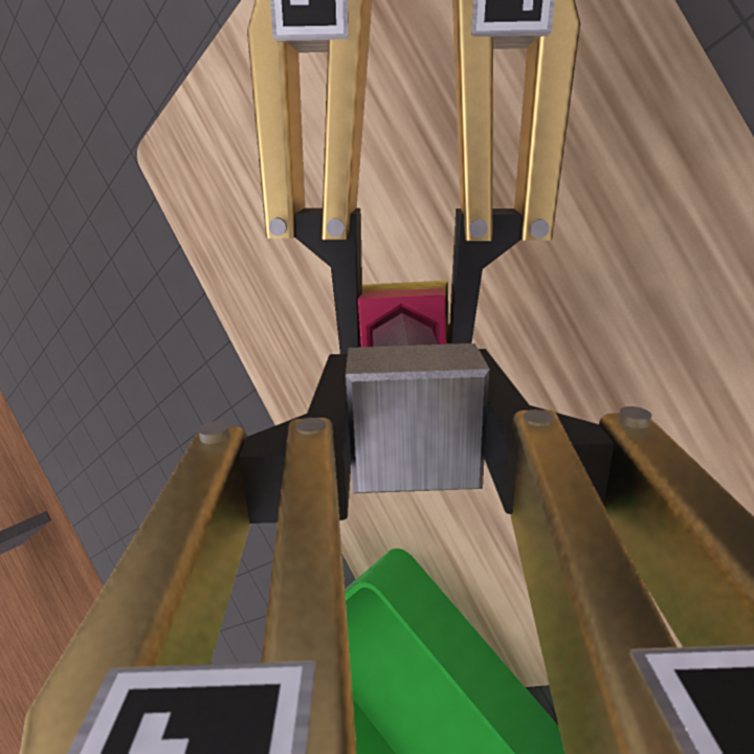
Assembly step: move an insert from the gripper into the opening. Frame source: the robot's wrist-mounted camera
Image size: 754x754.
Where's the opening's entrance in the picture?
(403, 345)
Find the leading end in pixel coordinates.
(402, 345)
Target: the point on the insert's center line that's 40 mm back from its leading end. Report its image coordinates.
(414, 415)
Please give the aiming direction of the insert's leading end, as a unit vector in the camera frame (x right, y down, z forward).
[-0.01, -0.40, 0.92]
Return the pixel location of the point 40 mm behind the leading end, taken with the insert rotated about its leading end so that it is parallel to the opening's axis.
(393, 389)
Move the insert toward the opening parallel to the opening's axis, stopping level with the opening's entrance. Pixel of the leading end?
(403, 343)
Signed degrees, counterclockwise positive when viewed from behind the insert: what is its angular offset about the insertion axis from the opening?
-2
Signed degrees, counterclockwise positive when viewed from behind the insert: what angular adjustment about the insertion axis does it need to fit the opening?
+2
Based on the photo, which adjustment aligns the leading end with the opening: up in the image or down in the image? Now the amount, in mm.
0 mm
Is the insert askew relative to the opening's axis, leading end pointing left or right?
left
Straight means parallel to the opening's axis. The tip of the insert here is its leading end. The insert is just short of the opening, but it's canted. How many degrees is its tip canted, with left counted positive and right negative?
+6°
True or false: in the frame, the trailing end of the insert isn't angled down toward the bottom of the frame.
False
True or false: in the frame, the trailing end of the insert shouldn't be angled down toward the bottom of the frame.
True
